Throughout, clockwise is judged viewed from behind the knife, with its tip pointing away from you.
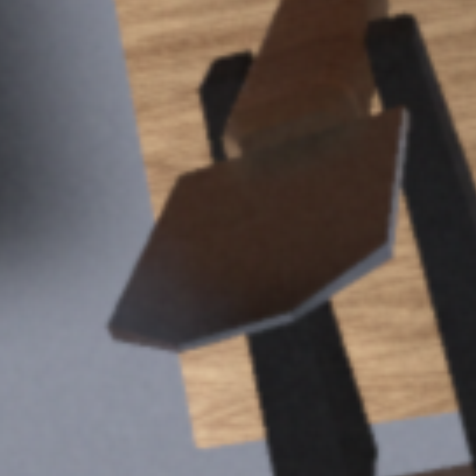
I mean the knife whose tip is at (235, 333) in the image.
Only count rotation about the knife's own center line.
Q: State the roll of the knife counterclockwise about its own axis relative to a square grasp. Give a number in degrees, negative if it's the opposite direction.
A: -4
